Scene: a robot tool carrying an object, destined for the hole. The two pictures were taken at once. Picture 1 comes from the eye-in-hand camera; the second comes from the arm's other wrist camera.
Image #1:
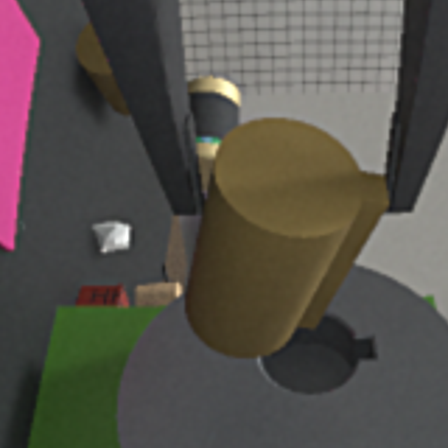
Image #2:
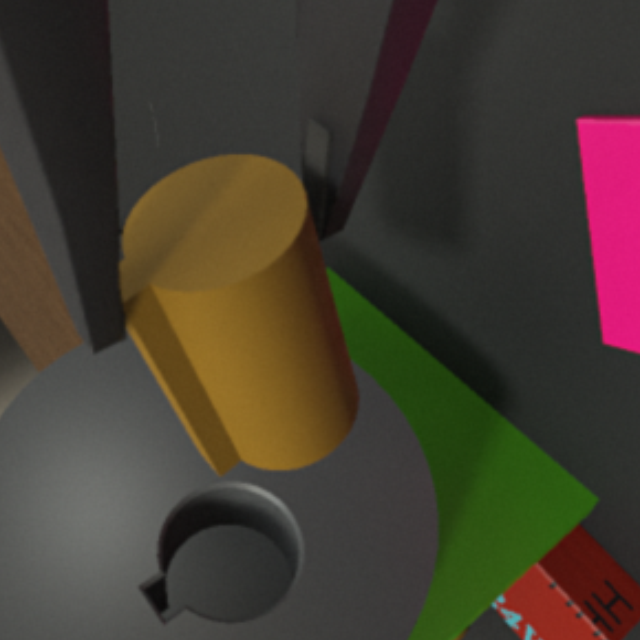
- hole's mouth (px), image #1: (308, 349)
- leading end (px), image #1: (241, 306)
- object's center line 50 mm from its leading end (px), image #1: (283, 192)
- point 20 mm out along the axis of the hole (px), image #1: (309, 312)
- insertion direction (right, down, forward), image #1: [-0.01, 0.73, 0.68]
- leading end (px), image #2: (286, 403)
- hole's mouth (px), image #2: (230, 547)
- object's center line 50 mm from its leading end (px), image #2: (222, 244)
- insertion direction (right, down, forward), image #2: [-0.02, 0.70, 0.71]
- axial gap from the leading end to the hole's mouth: 32.7 mm
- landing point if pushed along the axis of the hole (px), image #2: (277, 482)
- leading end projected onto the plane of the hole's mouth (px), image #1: (249, 369)

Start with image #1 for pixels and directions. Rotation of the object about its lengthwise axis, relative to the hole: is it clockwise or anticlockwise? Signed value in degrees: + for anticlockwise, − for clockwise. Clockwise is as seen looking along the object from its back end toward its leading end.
-2

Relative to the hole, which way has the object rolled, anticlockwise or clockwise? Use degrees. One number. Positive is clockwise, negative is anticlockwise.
2

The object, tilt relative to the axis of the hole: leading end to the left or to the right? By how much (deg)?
left, 14 degrees

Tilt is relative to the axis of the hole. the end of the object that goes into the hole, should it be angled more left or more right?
right

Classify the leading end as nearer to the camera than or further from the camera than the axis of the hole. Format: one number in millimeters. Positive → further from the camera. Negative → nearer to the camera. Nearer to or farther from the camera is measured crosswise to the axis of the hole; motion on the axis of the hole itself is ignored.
-6.2

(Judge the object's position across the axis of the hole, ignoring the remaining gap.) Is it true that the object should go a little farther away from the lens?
Yes

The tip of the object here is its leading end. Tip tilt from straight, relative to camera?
9° away from the camera.

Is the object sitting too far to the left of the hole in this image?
Yes

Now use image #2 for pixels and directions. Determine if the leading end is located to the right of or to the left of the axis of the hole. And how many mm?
right, 9.6 mm

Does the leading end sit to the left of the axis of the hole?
no

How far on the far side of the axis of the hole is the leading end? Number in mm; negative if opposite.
17.6
